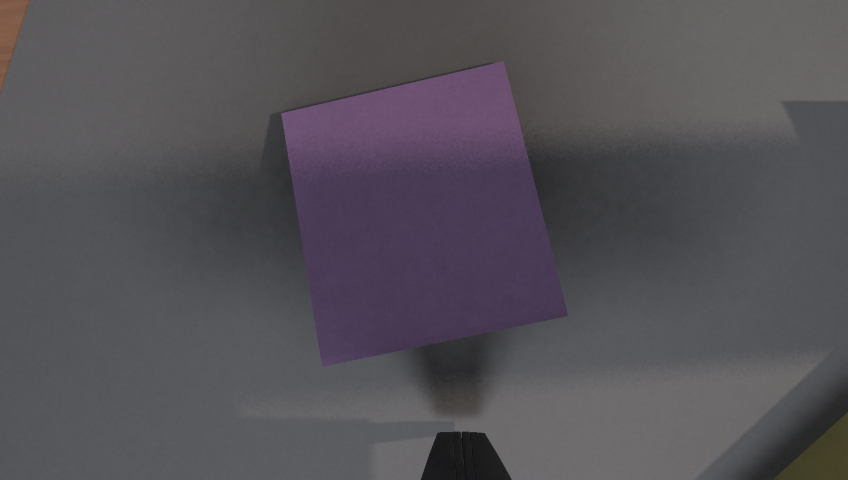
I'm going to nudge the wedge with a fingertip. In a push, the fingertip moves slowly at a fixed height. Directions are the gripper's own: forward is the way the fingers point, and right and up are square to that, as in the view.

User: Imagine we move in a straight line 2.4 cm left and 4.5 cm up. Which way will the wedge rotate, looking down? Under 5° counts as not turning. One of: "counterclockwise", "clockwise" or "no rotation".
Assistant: clockwise
